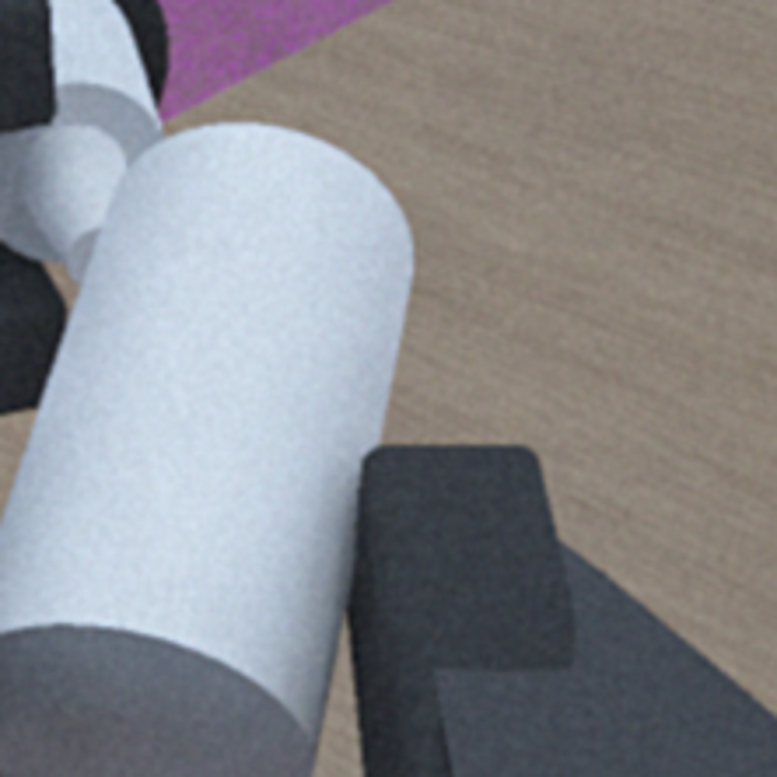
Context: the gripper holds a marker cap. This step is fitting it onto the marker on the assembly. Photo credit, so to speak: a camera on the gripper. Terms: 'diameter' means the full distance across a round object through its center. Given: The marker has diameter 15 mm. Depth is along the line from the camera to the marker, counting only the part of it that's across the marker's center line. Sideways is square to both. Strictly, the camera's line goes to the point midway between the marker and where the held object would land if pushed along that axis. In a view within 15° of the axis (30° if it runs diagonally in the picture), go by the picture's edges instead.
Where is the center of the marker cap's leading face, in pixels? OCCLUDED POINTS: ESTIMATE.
(259, 245)
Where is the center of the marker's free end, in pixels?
(101, 258)
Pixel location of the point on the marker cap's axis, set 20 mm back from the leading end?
(189, 505)
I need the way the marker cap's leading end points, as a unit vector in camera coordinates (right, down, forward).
[0.23, -0.81, 0.55]
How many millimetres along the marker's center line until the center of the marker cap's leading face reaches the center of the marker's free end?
9 mm
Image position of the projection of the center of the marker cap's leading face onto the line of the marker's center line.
(126, 332)
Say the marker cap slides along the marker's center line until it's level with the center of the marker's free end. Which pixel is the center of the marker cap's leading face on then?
(225, 175)
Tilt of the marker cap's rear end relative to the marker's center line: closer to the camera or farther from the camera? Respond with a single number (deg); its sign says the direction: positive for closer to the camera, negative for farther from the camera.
-4
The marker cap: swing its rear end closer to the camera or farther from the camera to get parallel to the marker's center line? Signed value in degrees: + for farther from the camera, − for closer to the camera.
-4
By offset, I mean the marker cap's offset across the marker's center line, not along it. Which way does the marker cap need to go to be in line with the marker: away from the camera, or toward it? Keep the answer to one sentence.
It needs to go away from the camera.
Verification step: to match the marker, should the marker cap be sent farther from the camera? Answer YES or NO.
YES
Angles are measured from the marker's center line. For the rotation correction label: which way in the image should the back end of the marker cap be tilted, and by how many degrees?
Right, 27°
